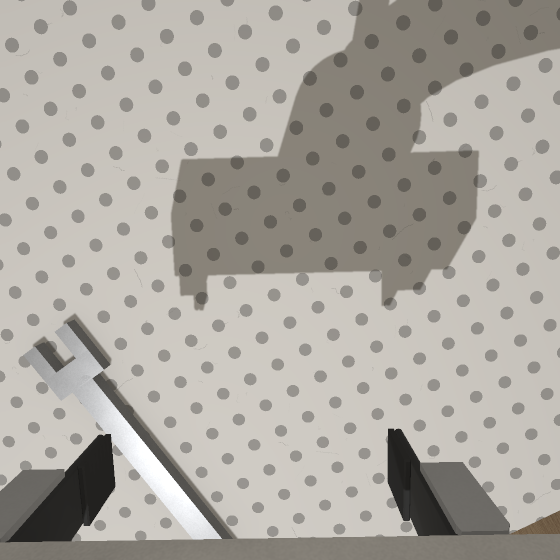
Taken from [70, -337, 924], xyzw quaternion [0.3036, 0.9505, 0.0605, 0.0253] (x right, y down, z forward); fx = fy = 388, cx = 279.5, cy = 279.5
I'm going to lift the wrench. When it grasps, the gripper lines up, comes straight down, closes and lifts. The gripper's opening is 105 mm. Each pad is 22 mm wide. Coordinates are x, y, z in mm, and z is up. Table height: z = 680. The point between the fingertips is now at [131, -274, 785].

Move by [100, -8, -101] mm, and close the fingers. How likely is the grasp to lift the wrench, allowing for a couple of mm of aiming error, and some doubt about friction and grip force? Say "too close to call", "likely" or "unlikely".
likely
